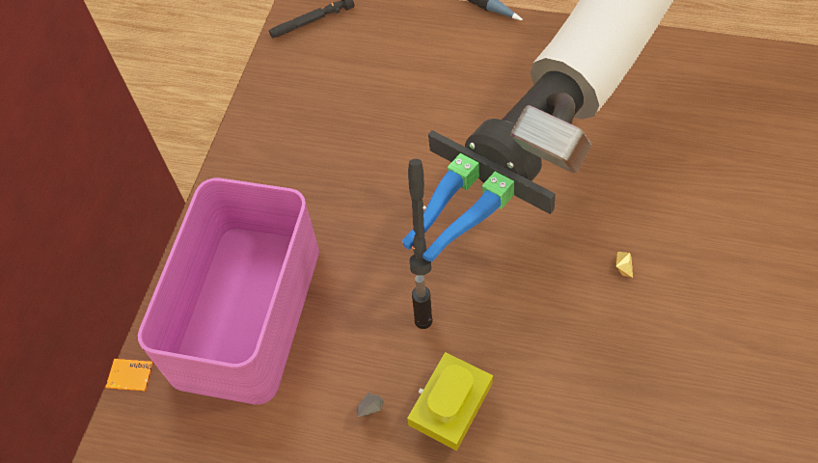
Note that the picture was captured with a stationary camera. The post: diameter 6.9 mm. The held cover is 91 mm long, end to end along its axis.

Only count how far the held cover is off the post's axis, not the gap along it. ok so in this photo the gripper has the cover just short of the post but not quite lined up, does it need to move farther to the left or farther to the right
farther to the left
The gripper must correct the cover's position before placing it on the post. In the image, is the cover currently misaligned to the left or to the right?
To the right
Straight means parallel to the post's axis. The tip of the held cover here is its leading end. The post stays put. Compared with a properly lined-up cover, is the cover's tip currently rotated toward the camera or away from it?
The tip is rotated 21.4° toward the camera.
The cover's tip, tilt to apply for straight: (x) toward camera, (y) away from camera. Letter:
y
